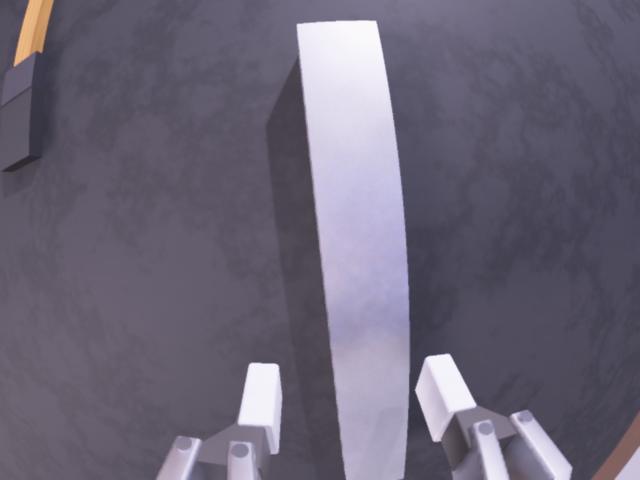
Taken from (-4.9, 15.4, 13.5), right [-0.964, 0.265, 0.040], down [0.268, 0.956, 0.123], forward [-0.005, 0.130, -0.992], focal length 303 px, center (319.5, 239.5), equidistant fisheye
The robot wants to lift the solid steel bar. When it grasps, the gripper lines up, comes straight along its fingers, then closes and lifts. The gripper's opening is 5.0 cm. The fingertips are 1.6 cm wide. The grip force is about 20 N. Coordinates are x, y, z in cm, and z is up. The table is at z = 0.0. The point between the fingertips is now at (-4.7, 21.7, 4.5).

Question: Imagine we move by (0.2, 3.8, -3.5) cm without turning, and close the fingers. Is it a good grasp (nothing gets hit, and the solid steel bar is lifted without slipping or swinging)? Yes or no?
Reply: No

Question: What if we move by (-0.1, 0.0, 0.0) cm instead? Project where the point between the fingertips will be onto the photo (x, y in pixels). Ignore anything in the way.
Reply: (353, 380)

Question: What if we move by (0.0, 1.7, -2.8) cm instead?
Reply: (352, 376)

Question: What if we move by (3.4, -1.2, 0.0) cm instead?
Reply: (248, 373)

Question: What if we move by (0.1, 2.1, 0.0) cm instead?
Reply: (362, 421)

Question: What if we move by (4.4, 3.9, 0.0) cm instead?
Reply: (271, 469)

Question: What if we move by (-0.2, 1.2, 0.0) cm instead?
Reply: (365, 403)
